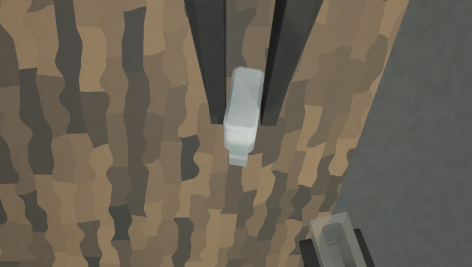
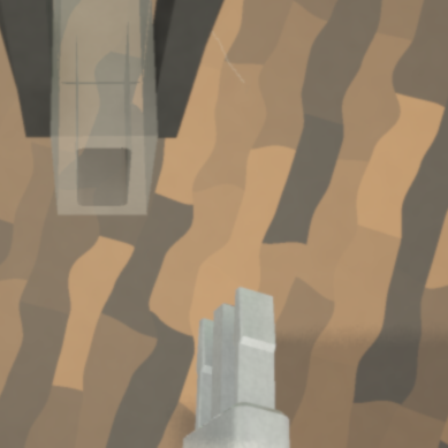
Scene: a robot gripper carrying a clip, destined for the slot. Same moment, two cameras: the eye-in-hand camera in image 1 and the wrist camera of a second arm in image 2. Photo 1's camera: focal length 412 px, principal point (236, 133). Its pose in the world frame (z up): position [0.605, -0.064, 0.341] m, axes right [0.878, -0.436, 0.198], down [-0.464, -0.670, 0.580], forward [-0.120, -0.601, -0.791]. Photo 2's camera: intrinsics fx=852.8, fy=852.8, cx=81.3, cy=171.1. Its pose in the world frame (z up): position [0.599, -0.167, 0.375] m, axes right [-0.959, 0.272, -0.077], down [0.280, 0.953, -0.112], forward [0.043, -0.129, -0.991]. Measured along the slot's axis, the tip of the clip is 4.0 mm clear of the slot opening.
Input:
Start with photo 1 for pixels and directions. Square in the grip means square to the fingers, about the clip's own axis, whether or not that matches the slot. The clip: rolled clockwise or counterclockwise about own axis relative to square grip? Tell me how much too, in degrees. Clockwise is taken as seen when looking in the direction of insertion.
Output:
clockwise, 8°
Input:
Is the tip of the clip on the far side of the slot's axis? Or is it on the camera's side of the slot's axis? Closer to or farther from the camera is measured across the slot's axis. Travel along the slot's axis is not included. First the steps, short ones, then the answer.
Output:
Photo 1: tip at (240, 146), slot at (339, 249)
Photo 2: tip at (234, 309), slot at (103, 178)
Let g be the gap along the axis, d the offset away from photo 1's camera, and s the offset to the right in photo 1
s ≈ -31.1 mm
In photo 1 it looks 21.4 mm out along the axis: 0.29 g + 0.88 d + 0.38 s = 21.4
In photo 2 it looks 22.4 mm out along the axis: 0.9 g + 0.43 d - 0.1 s = 22.4
Solving: g = 4.0 mm, d = 36.4 mm
=> far side
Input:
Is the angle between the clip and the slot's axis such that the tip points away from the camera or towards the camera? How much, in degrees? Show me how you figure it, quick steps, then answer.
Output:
If it were straight, the clip would be seen about 30° from end-on
It's seen about 22° from end-on
Its back end leans 30 - 22 = 8° towards the camera, so its tip points away from the camera
=> away, 8°
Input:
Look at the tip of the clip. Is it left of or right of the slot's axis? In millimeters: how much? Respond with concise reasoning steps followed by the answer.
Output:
Tip at (240, 146), slot at (339, 249)
Gap along the axis ≈ 4.0 mm
Pushed straight in, it lands at (242, 151)
Its miss has a component of 92.0 px left
Scale that way ≈ 2.96 px/mm
Offset = 92.0 / 2.96 = 31.1 mm
=> left, 31.1 mm
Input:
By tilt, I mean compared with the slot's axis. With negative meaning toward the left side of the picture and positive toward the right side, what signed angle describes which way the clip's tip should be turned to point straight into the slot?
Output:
+8°
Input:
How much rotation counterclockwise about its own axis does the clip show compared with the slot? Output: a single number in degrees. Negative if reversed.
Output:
-20
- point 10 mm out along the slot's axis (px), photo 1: (342, 239)
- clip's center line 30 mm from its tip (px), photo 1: (243, 108)
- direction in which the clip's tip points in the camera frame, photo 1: [-0.02, 0.39, 0.92]
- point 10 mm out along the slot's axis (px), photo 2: (103, 251)
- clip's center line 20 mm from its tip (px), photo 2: (233, 424)
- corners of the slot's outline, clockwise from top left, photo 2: (75, 147), (132, 147), (127, 206), (77, 206)
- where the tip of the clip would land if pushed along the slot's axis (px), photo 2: (233, 287)
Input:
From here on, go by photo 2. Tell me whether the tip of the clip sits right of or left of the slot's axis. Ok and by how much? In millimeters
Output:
right, 18.2 mm
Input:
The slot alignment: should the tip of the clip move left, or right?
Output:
left
